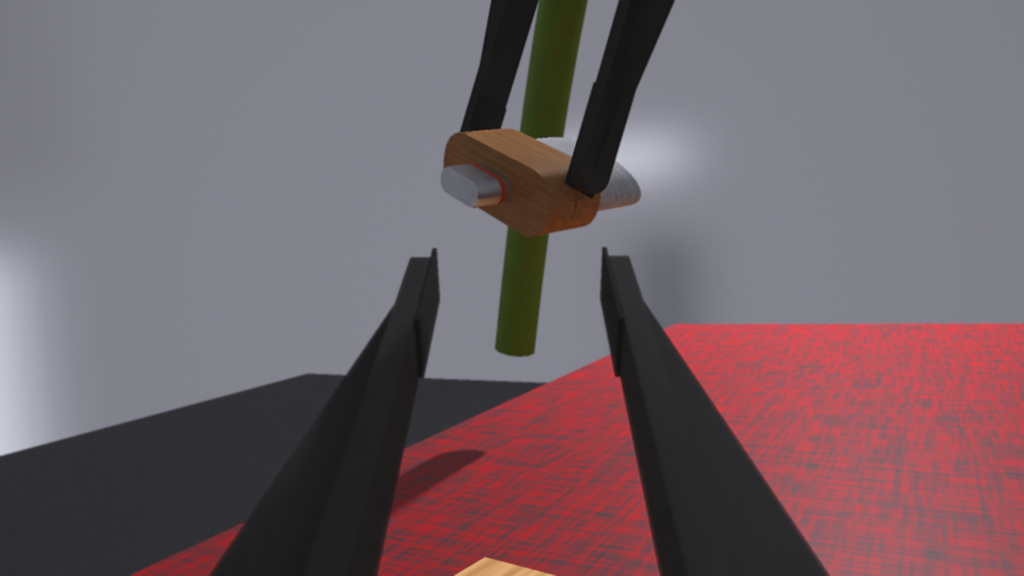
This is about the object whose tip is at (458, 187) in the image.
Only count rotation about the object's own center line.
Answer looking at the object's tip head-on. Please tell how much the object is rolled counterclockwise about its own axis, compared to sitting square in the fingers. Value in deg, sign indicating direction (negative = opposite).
-19

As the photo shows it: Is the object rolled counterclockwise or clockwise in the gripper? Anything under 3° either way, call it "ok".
Clockwise

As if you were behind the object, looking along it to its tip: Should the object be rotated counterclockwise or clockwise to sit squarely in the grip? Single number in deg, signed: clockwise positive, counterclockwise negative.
19

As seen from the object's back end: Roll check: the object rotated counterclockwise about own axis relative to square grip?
Yes
